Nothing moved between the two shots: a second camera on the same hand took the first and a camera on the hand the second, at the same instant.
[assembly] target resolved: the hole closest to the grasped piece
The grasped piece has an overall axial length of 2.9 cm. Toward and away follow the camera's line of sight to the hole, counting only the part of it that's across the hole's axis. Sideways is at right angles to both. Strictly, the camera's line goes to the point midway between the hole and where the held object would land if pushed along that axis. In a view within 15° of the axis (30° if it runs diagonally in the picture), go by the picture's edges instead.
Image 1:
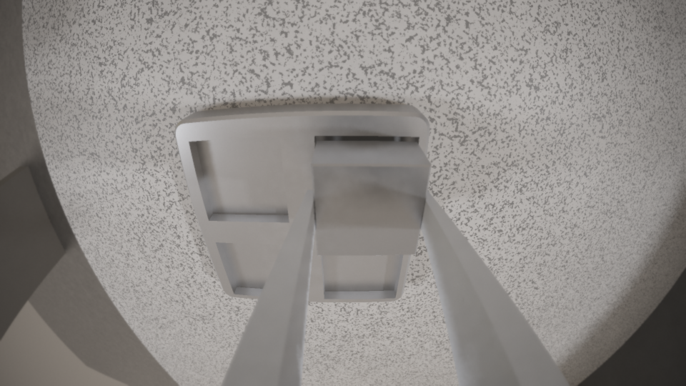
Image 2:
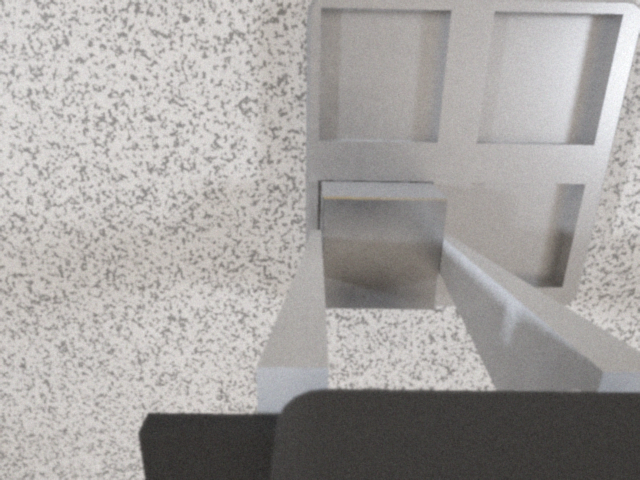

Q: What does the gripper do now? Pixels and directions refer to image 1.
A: It's lined up and straight, so guide it straight in.
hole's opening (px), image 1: (365, 182)
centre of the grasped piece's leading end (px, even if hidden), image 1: (365, 184)
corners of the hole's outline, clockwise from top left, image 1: (314, 136), (419, 136), (408, 222), (318, 222)
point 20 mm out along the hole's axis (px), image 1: (368, 203)
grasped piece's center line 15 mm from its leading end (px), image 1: (367, 199)
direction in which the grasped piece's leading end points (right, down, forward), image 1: [0.00, -0.50, 0.86]
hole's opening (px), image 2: (372, 235)
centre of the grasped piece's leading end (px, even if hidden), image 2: (372, 233)
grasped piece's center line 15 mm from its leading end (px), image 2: (377, 244)
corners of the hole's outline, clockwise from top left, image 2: (318, 180), (433, 181), (422, 286), (316, 285)
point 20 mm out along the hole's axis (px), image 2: (378, 250)
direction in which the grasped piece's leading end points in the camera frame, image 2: [-0.01, -0.34, 0.94]
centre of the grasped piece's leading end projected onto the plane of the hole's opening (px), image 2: (372, 233)
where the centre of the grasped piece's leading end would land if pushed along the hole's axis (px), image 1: (365, 184)
